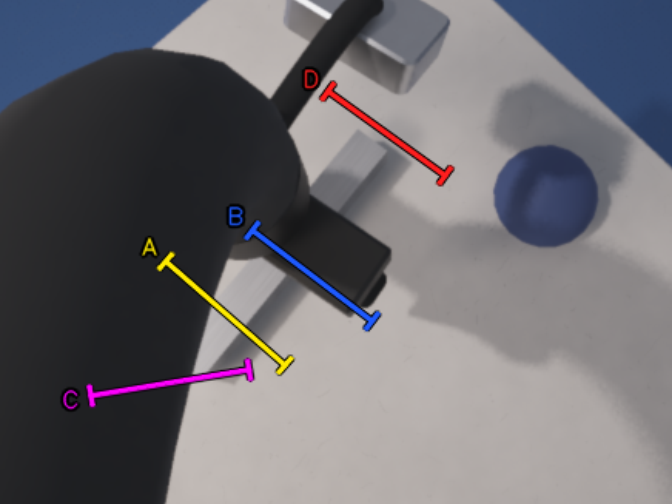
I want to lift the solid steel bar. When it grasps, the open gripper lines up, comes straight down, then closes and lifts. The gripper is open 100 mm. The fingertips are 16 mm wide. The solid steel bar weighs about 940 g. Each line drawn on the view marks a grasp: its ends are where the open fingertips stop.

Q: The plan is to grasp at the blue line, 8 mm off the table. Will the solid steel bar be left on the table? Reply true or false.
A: false
